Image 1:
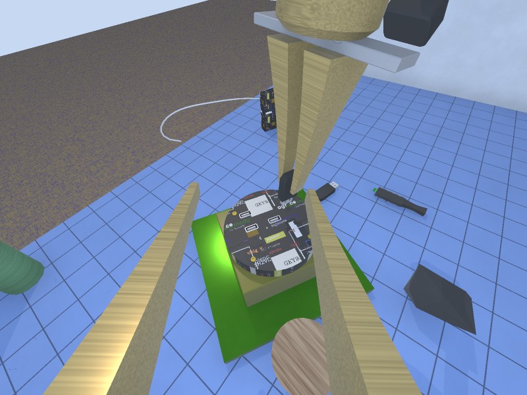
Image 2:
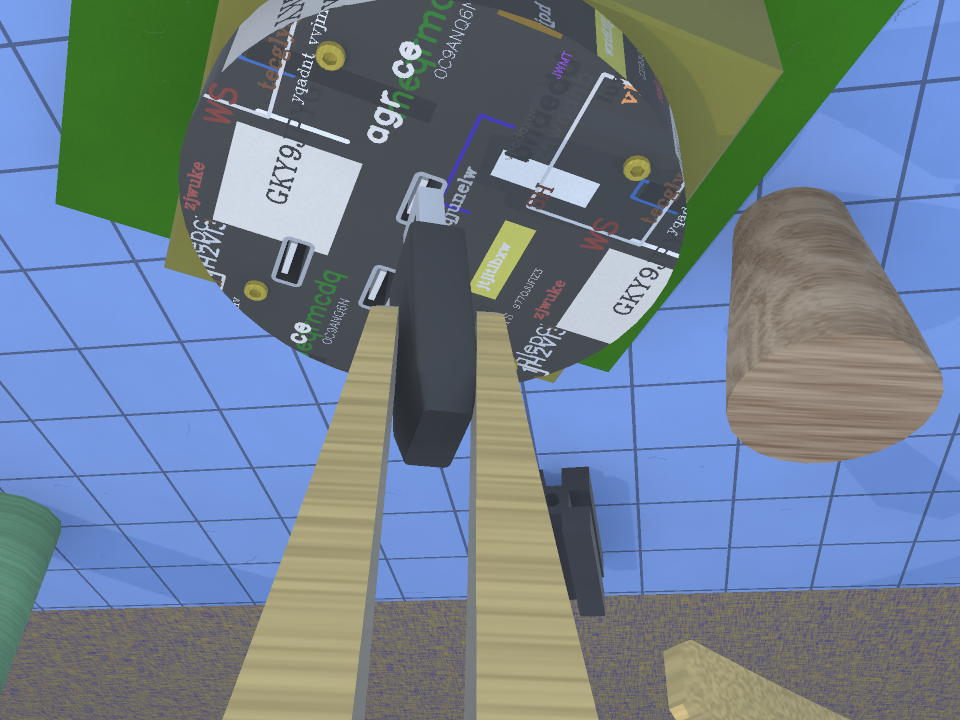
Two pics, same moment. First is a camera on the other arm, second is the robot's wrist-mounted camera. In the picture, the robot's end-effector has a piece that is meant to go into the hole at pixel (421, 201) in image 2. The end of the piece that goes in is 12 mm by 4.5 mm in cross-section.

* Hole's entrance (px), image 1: [274, 219]
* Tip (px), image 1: [285, 201]
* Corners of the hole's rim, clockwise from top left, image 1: [268, 219], [278, 215], [280, 219], [270, 223]
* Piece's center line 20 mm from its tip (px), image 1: [288, 191]
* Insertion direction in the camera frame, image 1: [0.04, 0.64, 0.77]
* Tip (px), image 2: [422, 212]
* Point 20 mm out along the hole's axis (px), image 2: [411, 270]
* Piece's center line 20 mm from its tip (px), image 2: [428, 296]
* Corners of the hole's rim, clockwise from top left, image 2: [419, 174], [443, 183], [422, 226], [399, 219]
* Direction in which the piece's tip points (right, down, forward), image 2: [-0.08, -0.78, 0.62]
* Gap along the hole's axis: 20.4 mm
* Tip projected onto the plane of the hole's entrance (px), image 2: [432, 141]
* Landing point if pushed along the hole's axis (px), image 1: [285, 213]
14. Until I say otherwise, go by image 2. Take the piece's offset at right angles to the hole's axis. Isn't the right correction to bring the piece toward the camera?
No
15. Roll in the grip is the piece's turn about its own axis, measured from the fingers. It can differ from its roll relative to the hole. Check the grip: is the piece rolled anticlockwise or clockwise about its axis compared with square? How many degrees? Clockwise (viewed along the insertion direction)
12° clockwise
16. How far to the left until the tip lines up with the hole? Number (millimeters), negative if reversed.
0.6
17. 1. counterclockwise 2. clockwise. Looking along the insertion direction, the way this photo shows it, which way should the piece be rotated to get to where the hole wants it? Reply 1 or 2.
2
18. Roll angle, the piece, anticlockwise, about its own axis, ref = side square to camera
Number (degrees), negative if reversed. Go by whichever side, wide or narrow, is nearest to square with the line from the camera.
-16
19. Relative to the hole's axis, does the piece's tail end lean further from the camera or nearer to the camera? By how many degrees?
1° further
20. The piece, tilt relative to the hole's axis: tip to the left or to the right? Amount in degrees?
8° left
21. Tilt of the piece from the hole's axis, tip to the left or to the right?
Left
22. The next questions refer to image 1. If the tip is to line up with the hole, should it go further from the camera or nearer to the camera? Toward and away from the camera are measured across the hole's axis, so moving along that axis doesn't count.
Nearer
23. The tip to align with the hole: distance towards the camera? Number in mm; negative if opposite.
9.2
